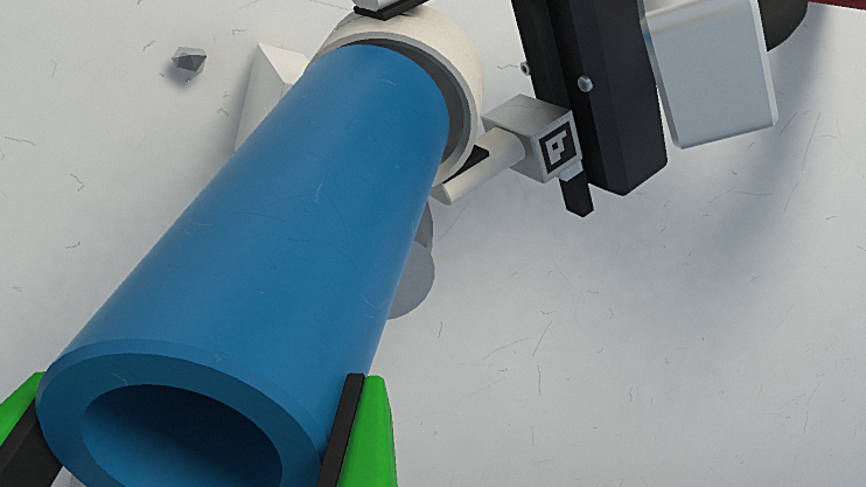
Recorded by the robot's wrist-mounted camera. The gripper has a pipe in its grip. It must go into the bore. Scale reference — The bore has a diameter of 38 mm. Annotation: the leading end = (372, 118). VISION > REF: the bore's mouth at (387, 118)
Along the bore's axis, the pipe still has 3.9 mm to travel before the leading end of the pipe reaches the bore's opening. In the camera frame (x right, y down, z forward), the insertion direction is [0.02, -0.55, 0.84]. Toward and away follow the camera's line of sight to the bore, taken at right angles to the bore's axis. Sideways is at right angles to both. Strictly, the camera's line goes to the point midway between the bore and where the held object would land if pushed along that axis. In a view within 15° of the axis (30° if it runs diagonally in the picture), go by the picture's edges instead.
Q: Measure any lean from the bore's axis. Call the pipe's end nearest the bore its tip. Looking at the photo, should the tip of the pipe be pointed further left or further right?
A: It should be pointed further left.

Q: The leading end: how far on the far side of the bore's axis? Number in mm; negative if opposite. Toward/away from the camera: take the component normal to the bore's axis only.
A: -0.5
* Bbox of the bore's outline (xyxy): [311, 46, 462, 181]
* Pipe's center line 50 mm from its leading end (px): (303, 240)
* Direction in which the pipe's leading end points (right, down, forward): [0.06, -0.53, 0.84]
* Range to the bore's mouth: 17.5 cm
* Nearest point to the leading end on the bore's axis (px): (384, 125)
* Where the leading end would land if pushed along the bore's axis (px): (376, 111)
